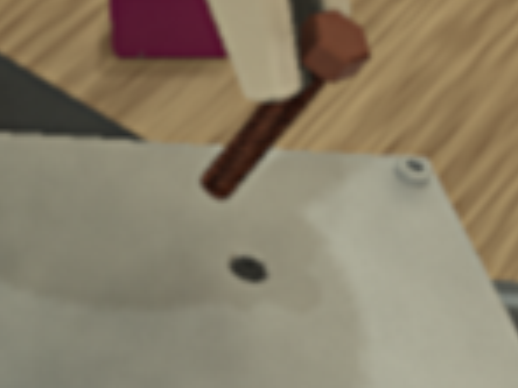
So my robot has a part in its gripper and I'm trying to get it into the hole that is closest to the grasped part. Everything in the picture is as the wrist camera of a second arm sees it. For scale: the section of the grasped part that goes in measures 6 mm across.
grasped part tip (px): (215, 186)
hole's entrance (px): (249, 266)
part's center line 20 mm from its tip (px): (279, 110)
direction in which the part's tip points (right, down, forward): [-0.51, 0.62, 0.60]
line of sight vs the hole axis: 51°
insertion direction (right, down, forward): [-0.29, 0.80, 0.52]
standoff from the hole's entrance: 11 mm
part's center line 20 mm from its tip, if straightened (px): (250, 86)
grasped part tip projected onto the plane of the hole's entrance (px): (197, 239)
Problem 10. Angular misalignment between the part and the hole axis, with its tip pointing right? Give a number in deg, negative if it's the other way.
-15
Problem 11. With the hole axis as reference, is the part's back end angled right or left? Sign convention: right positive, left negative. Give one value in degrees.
+15
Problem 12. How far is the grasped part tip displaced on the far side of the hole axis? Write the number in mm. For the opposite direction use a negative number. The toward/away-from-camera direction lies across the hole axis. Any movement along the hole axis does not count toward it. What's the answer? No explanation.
+2
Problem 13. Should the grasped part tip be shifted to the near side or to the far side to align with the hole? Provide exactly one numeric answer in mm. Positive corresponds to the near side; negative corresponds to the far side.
+2
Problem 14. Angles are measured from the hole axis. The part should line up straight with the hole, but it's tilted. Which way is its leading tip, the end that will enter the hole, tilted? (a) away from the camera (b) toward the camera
a
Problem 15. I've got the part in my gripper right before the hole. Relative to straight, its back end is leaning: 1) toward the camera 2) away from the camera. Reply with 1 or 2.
1
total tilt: 17°
